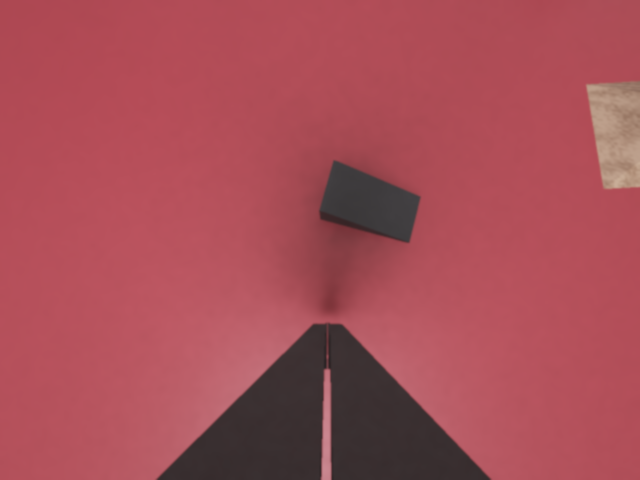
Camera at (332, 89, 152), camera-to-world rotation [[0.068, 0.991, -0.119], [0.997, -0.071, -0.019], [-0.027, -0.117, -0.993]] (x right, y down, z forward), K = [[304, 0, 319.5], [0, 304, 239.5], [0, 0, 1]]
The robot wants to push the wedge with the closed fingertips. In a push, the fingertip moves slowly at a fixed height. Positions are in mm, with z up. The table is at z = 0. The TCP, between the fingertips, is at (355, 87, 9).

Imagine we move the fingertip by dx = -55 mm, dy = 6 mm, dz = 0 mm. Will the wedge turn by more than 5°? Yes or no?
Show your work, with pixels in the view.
The push goes from (327, 327) to (332, 209).
In the view, it goes mostly up.
The center of mass is at (360, 202).
The push's line passes left of the center of mass.
Pushing up, left of the center of mass, turns it clockwise.
Answer: Yes
